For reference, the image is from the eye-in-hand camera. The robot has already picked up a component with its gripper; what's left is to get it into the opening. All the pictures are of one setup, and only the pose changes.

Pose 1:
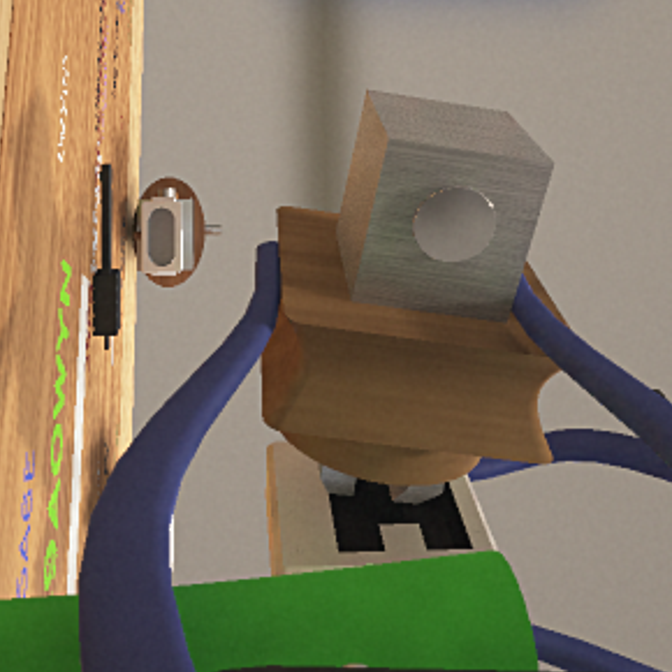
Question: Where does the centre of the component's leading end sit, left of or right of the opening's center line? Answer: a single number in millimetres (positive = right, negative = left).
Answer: -6.4
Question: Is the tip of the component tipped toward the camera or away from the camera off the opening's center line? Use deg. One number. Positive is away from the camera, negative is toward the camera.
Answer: 1
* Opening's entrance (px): (392, 501)

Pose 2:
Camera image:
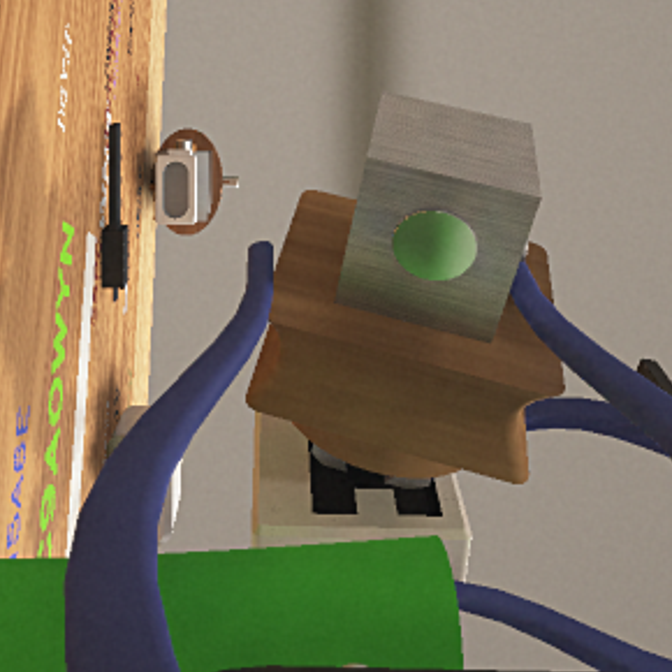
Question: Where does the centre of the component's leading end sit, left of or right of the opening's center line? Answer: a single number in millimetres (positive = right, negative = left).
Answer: -0.4
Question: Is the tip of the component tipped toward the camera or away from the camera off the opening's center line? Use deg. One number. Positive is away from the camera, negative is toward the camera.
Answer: 6
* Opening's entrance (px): (370, 465)

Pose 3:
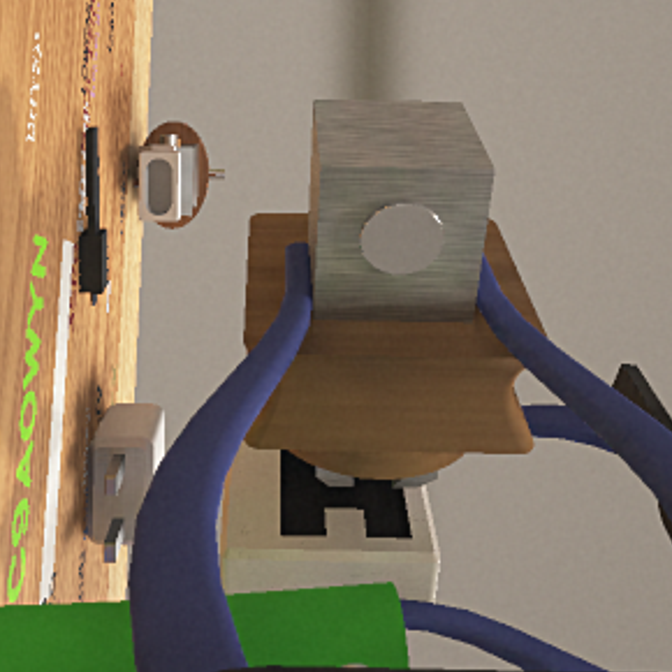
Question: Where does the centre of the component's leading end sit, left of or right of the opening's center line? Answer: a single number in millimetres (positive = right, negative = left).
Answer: 5.7
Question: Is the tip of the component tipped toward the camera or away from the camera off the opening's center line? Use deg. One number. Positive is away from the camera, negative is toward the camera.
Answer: 2
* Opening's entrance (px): (341, 484)

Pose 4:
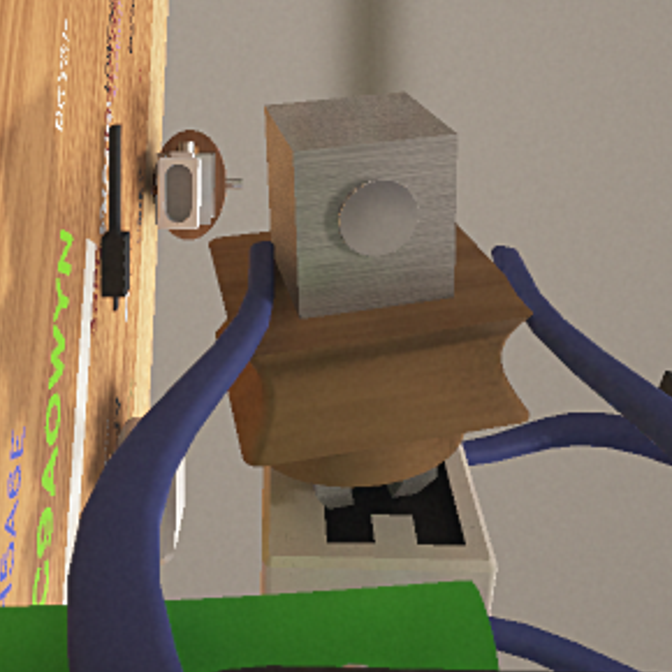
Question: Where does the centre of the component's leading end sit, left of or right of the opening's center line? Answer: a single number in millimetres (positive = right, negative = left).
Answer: -6.5
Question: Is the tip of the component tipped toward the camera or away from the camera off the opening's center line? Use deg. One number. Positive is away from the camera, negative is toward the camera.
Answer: -2
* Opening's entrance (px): (387, 489)

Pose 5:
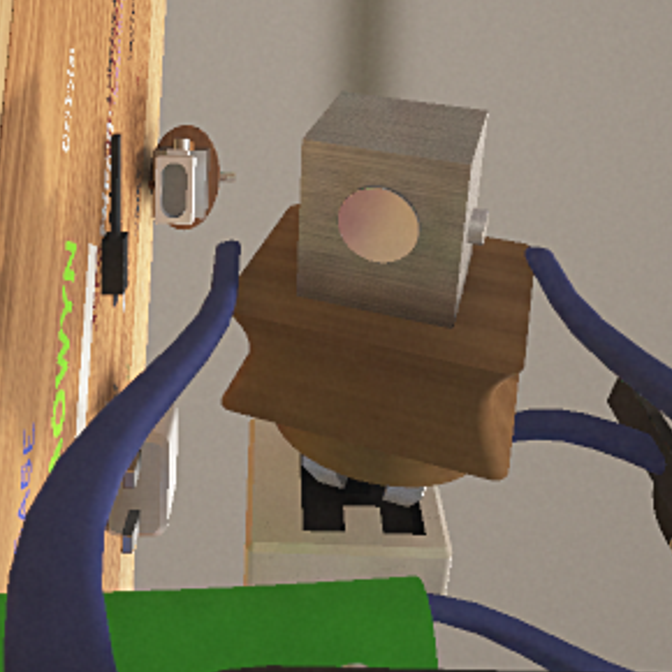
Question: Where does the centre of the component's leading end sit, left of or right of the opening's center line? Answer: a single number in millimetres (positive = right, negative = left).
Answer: 2.8
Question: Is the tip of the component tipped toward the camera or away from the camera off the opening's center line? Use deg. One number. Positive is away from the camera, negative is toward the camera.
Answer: -2
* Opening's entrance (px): (358, 483)

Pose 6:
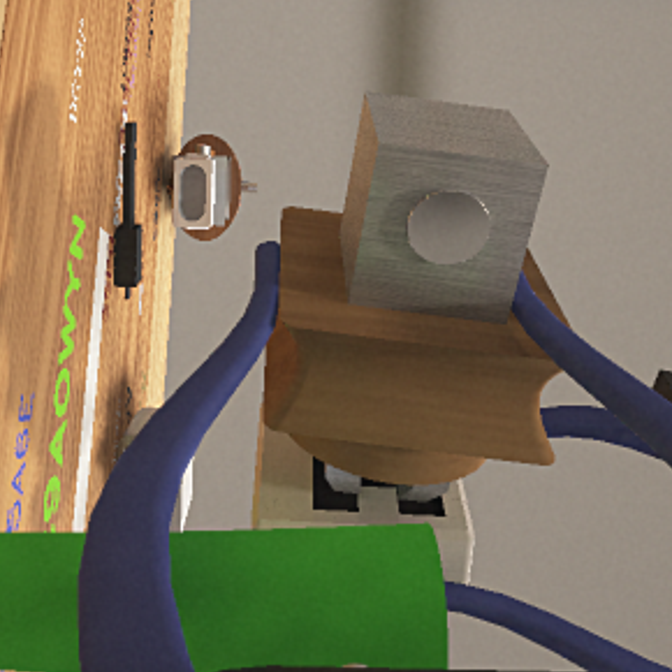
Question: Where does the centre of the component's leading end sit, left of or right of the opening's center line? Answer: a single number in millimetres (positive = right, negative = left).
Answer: 0.2
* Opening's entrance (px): (374, 464)

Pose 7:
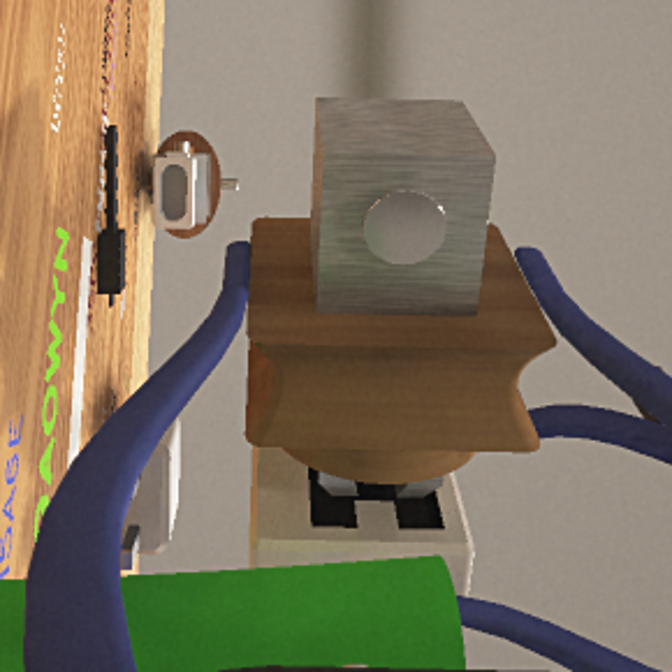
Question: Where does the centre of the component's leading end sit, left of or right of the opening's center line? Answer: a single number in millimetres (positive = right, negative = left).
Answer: 0.0
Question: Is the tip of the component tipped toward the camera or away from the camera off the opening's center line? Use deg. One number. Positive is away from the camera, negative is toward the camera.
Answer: 0
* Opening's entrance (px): (370, 477)

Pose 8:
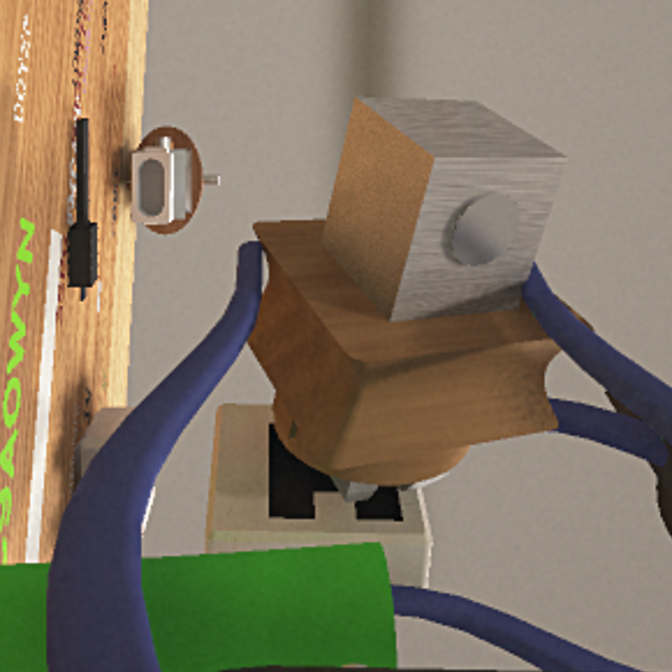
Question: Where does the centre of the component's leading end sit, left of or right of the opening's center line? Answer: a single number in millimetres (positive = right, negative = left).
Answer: 7.2
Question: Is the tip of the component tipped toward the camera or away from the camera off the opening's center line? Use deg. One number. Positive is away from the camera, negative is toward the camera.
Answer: -2
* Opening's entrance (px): (331, 468)
